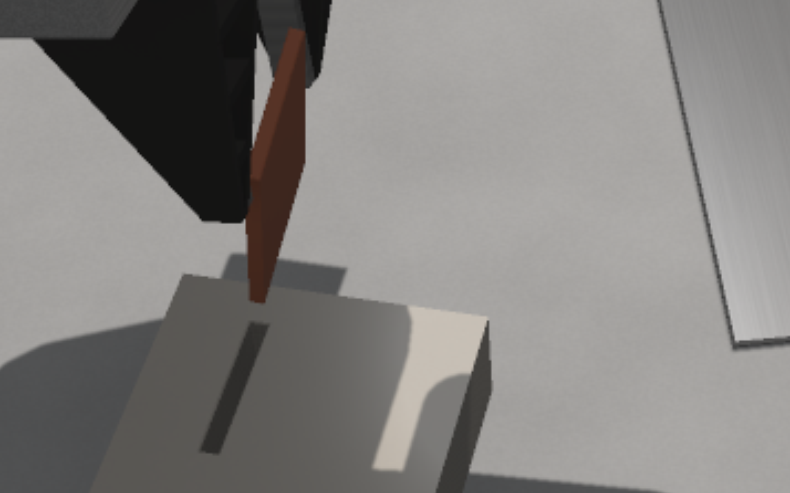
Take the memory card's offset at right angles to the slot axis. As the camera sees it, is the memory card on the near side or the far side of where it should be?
the far side
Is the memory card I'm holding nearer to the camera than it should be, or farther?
It's farther than it should be.
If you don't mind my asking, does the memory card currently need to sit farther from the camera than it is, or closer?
closer
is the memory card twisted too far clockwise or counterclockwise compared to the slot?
counterclockwise
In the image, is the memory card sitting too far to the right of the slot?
Yes
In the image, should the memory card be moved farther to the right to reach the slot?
No
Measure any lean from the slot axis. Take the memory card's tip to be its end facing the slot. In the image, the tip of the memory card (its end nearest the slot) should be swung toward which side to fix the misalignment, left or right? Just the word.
right
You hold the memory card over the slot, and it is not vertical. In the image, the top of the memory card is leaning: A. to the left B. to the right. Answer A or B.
B
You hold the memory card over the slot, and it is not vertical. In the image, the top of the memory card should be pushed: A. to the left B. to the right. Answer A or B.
A
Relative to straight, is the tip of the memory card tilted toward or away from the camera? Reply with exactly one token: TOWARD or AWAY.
AWAY
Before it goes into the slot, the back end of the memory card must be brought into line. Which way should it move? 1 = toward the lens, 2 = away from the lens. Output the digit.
2
